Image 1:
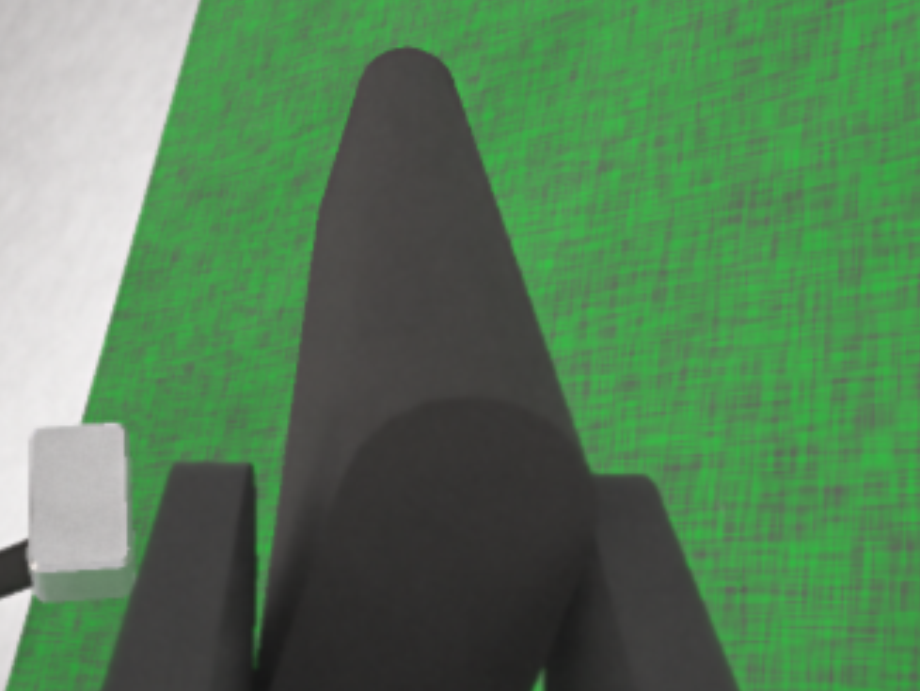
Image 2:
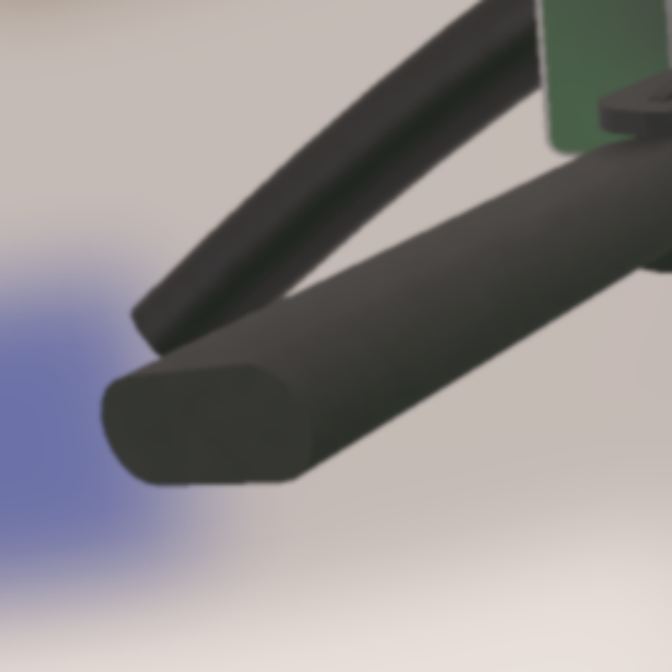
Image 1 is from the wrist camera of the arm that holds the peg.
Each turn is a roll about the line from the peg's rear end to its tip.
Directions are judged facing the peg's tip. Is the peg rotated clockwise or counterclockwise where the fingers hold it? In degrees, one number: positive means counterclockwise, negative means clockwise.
16
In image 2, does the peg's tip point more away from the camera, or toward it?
toward
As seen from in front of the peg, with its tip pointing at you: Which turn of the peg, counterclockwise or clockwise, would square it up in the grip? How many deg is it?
16° clockwise
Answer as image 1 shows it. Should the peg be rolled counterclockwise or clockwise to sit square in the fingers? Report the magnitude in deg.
16° counterclockwise
